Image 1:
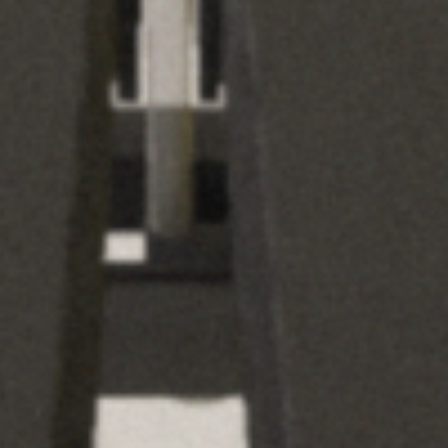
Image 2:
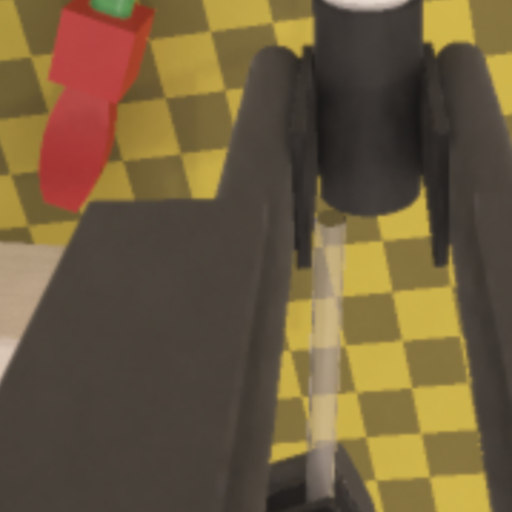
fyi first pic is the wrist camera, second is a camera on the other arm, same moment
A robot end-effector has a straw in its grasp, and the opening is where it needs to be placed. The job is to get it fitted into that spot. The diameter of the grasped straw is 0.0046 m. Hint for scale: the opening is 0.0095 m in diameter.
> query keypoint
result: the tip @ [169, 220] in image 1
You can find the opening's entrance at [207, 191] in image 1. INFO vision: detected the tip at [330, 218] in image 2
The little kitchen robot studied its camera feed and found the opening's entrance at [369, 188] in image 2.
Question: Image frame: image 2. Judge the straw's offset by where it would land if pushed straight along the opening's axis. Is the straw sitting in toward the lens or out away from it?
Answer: in
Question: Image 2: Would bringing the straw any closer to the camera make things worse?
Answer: Yes
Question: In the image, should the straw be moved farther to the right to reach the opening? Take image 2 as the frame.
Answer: Yes
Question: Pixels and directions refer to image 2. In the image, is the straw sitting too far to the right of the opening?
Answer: No
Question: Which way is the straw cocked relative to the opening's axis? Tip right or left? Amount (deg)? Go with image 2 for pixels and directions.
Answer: 3° right
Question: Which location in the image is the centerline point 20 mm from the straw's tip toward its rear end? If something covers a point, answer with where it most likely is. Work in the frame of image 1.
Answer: [169, 129]
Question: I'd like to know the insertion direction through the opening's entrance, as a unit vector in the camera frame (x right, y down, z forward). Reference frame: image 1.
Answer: [-0.02, 0.71, 0.71]
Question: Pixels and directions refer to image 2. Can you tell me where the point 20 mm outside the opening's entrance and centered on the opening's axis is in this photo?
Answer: [371, 297]
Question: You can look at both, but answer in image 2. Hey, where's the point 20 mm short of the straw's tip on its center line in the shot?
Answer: [326, 329]
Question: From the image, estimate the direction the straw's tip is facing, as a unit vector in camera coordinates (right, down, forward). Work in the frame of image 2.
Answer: [0.05, -0.91, -0.42]
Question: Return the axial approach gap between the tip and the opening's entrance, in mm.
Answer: 2.2
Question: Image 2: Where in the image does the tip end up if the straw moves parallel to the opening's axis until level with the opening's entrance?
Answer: [330, 205]
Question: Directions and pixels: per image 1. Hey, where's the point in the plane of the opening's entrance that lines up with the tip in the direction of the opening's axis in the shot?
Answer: [169, 231]
